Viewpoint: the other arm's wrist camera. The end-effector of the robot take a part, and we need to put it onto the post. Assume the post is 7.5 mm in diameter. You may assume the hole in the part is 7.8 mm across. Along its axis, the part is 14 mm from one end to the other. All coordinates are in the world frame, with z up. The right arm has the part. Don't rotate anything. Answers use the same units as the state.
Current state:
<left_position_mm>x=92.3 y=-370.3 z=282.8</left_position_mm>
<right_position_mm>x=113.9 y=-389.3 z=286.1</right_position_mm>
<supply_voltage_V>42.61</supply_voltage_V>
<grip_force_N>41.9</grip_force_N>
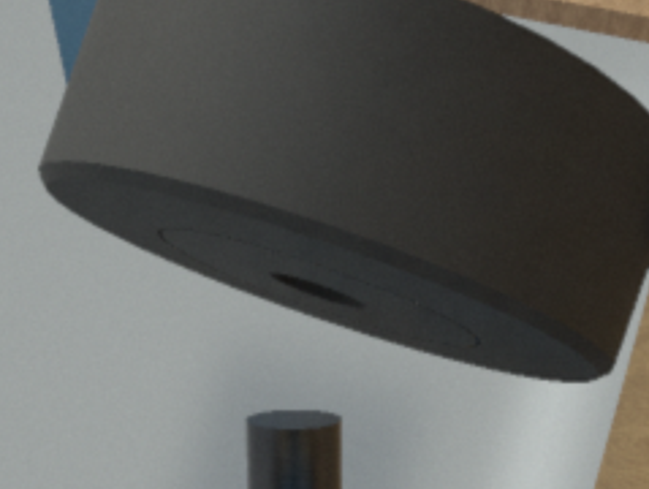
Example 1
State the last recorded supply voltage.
42.61 V

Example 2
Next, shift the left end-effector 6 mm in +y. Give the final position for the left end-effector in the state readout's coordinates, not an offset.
x=92.3 y=-364.3 z=282.8
